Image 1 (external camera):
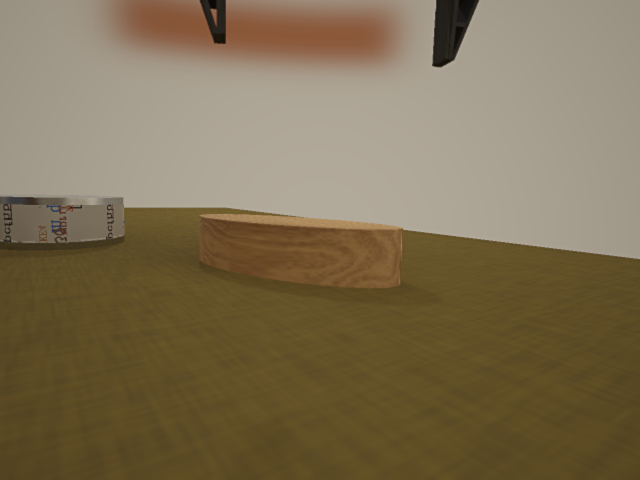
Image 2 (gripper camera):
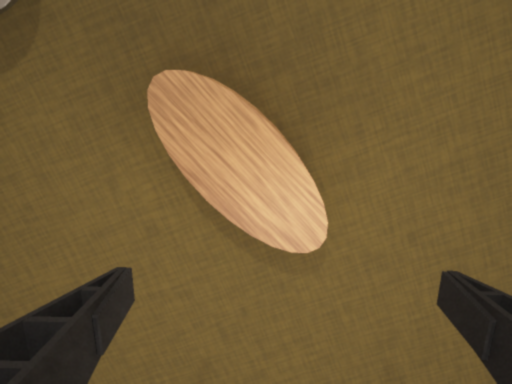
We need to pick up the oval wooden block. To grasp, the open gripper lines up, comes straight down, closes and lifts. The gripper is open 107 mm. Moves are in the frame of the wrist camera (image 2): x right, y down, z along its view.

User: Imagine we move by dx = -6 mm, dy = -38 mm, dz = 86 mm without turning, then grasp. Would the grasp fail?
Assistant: No

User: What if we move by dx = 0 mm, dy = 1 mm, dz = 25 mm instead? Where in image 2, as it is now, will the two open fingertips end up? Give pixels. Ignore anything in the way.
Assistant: (153, 270) and (408, 273)

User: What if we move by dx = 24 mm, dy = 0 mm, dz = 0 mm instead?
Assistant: (203, 283) and (508, 287)

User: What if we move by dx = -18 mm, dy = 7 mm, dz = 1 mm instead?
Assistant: (84, 303) and (387, 307)

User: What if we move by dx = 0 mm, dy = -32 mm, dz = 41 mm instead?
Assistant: (163, 193) and (395, 196)

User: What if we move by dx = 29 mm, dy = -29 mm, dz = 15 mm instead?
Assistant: (220, 200) and (493, 202)
